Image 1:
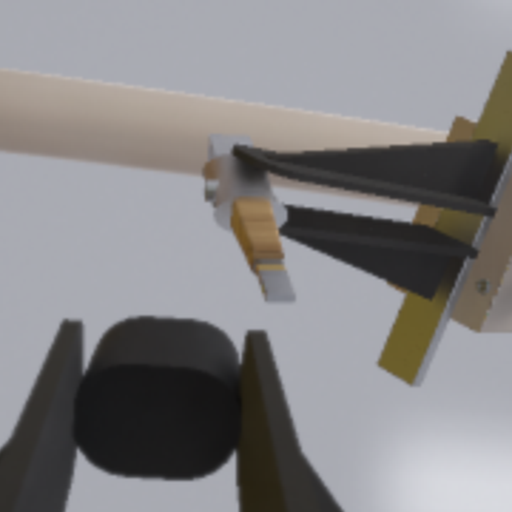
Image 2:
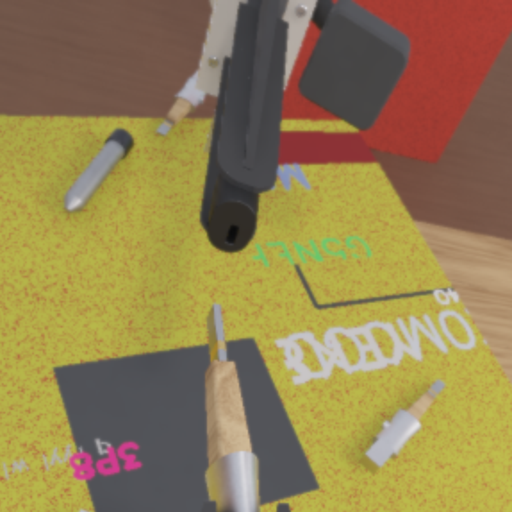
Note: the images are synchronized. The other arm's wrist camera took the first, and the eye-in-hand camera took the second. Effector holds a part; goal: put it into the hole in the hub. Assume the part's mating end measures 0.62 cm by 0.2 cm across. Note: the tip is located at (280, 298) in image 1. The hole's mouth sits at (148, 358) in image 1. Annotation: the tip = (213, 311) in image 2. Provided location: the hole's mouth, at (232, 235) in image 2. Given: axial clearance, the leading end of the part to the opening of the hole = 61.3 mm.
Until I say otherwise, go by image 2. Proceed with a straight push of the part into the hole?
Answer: Not yet. Tilt the part's rear end 11° left and 11° towards the camera, pivoting on its tip. Move the part 0.3 cm right and 2.2 cm away from the camera. Then guide it straight in.
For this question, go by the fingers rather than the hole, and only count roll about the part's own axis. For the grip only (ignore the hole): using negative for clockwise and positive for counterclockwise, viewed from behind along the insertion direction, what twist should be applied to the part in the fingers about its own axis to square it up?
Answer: 18°
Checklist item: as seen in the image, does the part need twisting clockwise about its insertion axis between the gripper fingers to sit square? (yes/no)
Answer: No
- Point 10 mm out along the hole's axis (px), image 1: (154, 336)
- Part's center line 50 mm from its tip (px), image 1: (245, 199)
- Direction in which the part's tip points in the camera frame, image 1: [0.15, 0.41, -0.90]
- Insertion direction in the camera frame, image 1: [0.02, 0.20, -0.98]
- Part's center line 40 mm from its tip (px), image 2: (231, 467)
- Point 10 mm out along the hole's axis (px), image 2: (230, 254)
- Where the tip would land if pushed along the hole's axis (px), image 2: (230, 169)
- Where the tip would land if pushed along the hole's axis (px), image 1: (302, 417)
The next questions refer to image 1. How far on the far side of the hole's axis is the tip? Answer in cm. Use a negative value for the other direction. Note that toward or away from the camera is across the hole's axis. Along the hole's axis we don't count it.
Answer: 0.8
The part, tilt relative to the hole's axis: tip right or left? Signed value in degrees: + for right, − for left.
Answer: 7
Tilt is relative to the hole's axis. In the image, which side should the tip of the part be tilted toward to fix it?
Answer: Left
